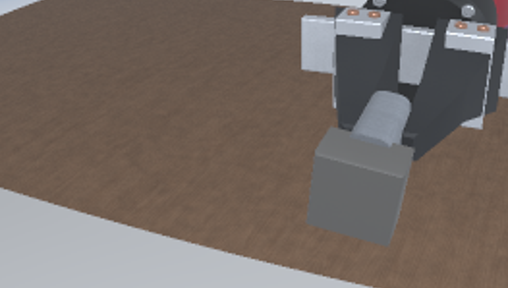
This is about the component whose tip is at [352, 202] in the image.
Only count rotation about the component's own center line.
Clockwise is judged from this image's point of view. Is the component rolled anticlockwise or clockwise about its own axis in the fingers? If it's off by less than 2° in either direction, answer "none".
Clockwise
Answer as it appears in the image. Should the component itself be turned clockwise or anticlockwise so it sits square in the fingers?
Anticlockwise
